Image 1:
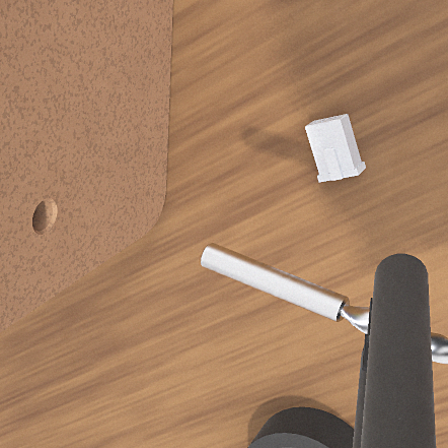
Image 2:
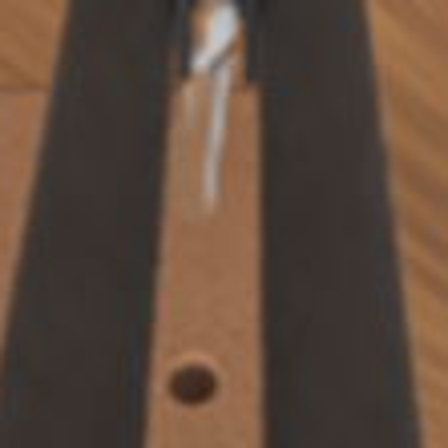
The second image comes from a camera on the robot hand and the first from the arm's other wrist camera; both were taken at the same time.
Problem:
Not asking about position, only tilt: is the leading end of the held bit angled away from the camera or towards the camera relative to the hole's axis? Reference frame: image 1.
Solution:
Away

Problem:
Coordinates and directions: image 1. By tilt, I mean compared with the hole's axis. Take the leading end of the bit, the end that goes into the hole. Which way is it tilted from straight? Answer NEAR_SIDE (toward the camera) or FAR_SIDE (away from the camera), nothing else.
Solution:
FAR_SIDE

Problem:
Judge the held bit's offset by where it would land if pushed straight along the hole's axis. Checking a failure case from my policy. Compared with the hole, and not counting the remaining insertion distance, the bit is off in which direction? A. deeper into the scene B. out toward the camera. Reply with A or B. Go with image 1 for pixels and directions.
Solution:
A

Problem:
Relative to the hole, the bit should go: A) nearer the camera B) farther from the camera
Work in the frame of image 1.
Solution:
A
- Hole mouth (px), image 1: (45, 216)
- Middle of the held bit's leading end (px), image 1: (206, 254)
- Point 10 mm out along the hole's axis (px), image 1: (81, 226)
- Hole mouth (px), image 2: (192, 379)
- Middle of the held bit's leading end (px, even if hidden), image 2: (193, 203)
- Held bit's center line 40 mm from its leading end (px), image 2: (213, 33)
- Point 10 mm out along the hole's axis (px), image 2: (192, 345)
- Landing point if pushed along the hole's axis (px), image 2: (194, 356)
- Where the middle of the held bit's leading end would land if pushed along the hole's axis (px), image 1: (55, 211)

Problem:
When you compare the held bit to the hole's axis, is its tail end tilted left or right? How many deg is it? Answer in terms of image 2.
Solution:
Right, 3.8°

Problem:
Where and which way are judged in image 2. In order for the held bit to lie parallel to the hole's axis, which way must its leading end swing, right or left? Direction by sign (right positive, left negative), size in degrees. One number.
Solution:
3.8
